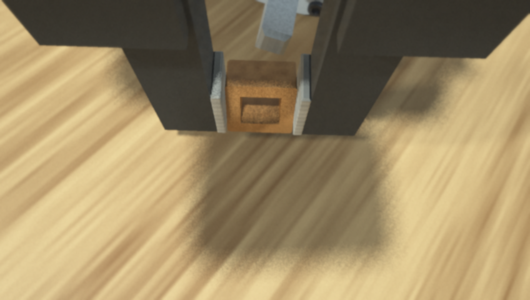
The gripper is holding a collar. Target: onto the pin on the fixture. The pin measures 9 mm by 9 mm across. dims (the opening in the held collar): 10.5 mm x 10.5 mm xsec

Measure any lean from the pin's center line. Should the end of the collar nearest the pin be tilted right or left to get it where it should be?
right

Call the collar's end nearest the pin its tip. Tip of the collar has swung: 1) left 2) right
1

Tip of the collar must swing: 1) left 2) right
2

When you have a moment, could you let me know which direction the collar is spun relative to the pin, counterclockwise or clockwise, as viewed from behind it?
Counterclockwise

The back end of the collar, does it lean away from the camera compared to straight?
No

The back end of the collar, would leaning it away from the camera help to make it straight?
Yes

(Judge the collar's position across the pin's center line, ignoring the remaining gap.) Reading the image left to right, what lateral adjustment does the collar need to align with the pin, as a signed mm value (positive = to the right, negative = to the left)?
+0.7 mm
